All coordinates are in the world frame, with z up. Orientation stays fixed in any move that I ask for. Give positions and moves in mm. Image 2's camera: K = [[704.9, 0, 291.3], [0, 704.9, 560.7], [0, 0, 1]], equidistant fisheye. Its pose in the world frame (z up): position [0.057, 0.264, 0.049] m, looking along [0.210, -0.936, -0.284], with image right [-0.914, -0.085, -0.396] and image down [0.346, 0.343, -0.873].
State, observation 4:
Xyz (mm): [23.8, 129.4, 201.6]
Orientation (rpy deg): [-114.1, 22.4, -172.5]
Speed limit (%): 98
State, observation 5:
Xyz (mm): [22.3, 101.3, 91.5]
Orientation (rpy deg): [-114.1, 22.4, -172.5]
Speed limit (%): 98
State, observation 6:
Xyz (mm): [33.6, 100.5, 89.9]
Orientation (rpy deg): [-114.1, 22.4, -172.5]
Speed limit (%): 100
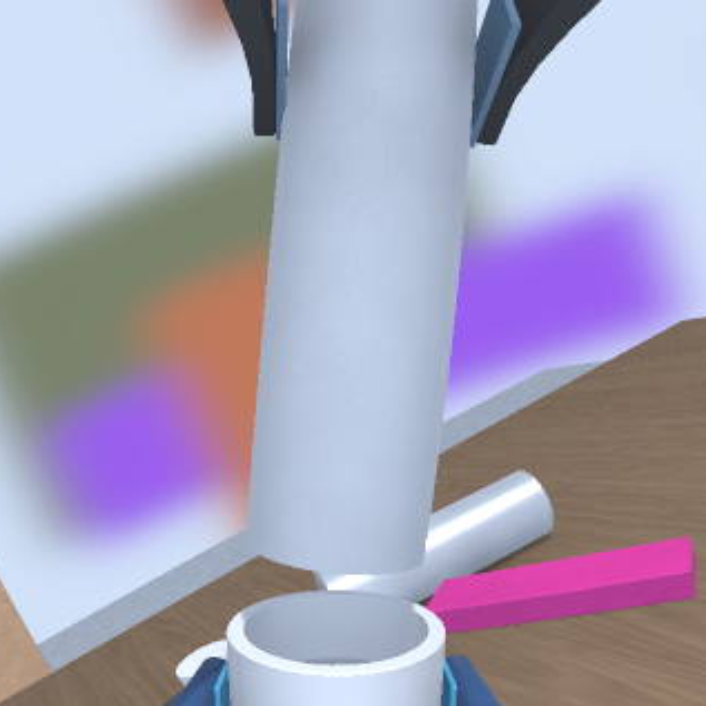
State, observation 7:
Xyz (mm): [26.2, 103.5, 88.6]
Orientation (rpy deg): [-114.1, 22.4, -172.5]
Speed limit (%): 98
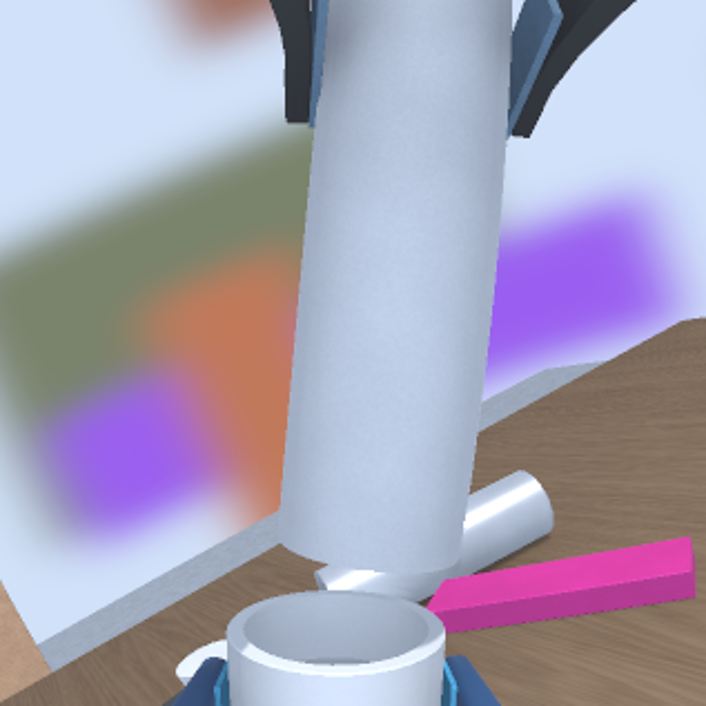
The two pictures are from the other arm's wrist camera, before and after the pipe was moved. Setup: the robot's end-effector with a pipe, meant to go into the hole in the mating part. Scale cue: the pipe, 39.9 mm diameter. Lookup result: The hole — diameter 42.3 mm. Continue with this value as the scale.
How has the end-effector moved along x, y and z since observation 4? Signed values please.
[2.4, -25.9, -113.0]

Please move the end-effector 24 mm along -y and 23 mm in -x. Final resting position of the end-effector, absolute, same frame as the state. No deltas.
[3.2, 79.5, 88.6]
